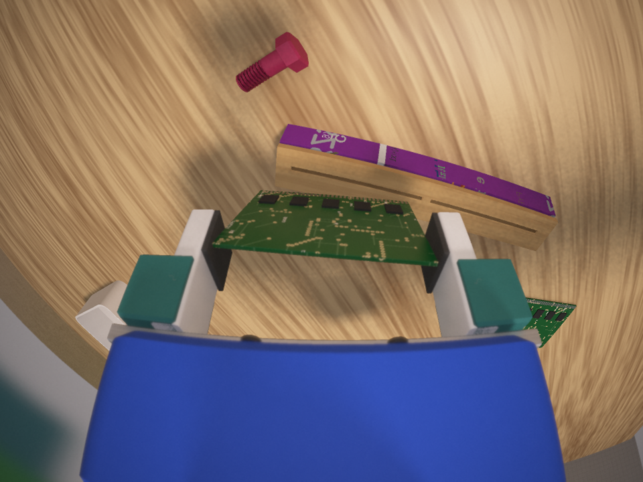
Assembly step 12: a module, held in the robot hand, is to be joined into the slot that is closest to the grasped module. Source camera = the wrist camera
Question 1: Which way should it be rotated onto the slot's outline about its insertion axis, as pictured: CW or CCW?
CW
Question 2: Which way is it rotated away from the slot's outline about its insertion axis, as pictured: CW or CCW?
CCW
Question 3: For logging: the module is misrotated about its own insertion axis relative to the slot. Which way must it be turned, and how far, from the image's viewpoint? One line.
clockwise 8 degrees
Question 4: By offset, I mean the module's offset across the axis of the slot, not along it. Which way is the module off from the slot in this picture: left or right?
left
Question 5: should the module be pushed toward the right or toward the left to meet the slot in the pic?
toward the right
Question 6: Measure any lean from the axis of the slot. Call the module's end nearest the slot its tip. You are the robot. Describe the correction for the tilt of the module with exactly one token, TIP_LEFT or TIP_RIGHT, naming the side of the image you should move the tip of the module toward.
TIP_RIGHT
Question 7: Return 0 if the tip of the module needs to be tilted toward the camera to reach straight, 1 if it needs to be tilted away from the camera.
0
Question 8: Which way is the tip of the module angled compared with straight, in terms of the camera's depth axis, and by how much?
Away from the camera, 22°
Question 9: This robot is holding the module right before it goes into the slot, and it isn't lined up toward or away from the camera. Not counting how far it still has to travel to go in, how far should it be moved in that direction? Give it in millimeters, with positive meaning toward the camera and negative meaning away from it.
-4 mm
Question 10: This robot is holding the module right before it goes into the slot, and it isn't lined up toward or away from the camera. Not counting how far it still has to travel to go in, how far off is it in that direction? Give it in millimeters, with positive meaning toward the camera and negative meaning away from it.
+4 mm
